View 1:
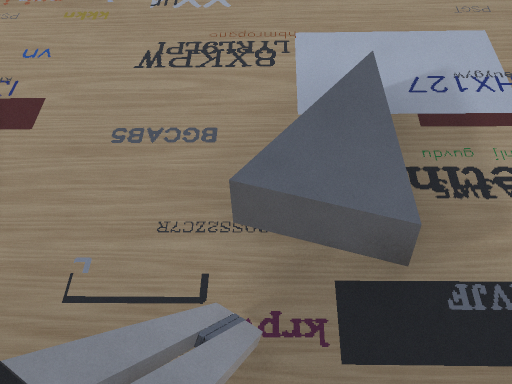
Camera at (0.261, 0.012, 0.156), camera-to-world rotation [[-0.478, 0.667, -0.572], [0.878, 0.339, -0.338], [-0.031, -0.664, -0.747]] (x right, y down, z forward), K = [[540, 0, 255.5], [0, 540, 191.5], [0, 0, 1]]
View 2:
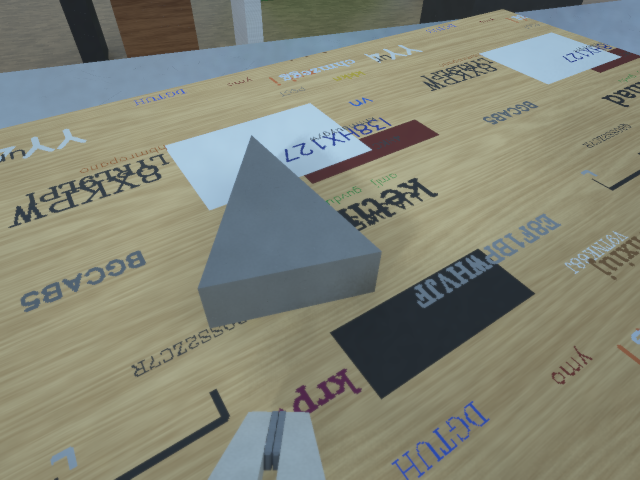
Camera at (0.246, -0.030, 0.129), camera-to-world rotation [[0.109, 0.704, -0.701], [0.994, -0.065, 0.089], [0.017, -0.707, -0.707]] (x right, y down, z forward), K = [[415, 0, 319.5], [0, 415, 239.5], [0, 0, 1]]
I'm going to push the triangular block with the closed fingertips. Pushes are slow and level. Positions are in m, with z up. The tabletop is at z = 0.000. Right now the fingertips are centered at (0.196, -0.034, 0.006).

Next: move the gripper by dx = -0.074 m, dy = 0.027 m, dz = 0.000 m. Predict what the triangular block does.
It slides, and turns counterclockwise by about 30° (seen from above).

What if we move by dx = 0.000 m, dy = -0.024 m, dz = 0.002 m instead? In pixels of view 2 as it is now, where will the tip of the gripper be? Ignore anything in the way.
(192, 424)
